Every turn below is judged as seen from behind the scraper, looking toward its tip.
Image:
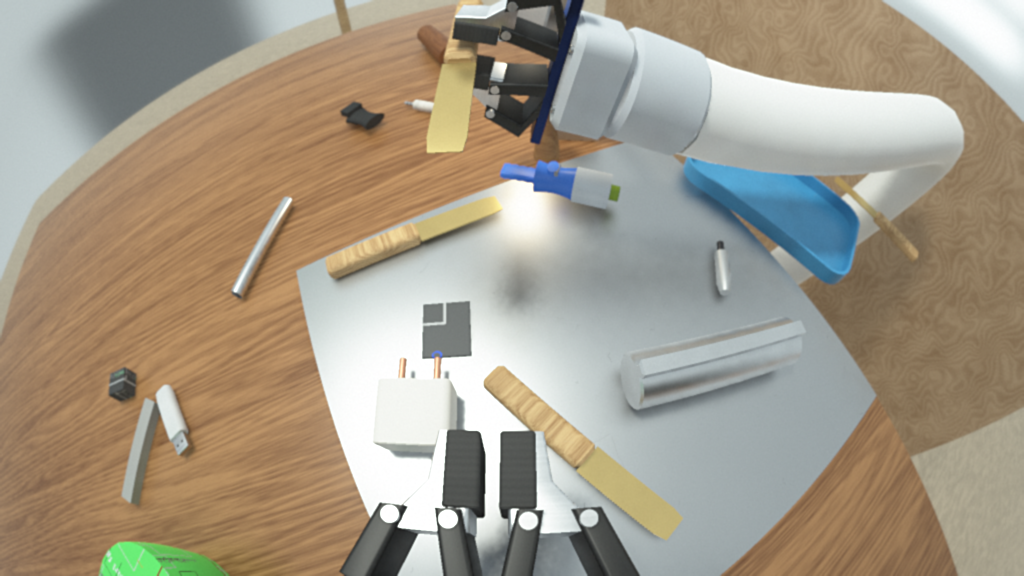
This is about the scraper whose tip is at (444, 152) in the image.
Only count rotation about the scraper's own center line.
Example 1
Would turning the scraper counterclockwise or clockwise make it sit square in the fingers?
counterclockwise
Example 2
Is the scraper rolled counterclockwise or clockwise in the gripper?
clockwise
